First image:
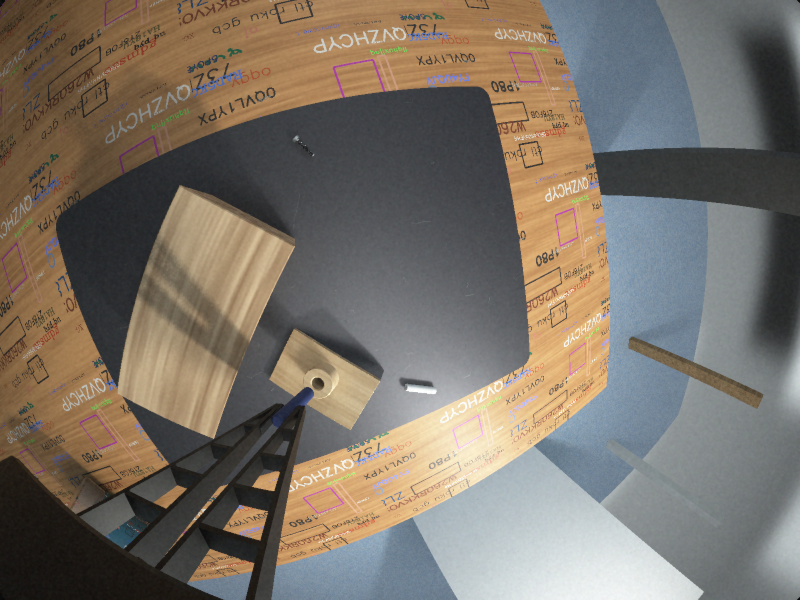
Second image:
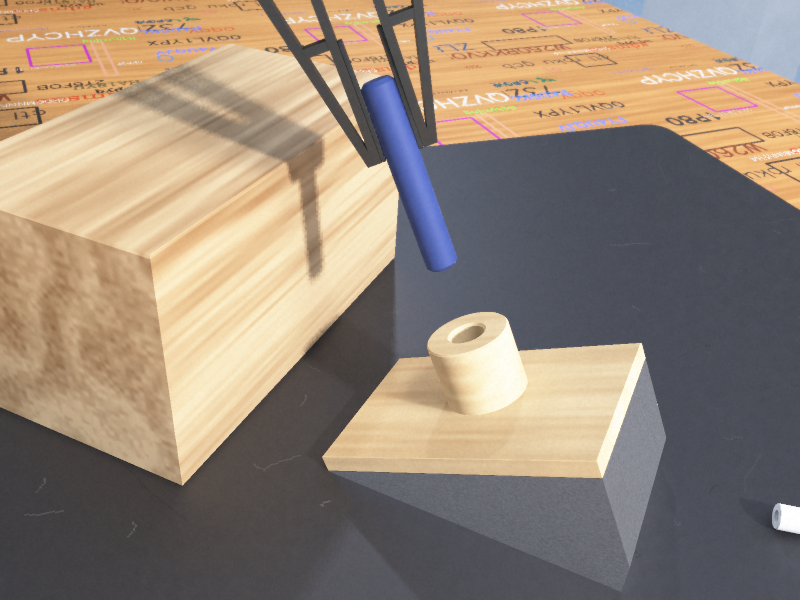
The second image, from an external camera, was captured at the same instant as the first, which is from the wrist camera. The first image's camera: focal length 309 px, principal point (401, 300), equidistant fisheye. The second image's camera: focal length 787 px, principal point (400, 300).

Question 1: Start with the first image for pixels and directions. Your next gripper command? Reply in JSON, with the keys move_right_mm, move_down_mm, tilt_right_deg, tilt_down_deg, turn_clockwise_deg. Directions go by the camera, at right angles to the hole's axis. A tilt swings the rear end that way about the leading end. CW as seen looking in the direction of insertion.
{"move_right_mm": 0.0, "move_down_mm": -0.1, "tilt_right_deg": 0, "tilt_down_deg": 0, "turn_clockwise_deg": 0}
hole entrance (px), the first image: (317, 383)
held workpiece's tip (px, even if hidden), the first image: (308, 392)
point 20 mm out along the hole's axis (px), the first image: (308, 392)
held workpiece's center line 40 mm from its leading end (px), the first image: (283, 416)
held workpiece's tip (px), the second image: (443, 266)
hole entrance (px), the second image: (466, 332)
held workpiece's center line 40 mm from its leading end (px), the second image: (387, 111)
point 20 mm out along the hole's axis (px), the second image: (442, 263)
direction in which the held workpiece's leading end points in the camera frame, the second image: [0.34, 0.86, 0.37]
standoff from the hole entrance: 19.2 mm
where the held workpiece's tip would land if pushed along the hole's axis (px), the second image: (466, 332)
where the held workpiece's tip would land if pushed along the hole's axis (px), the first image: (317, 383)
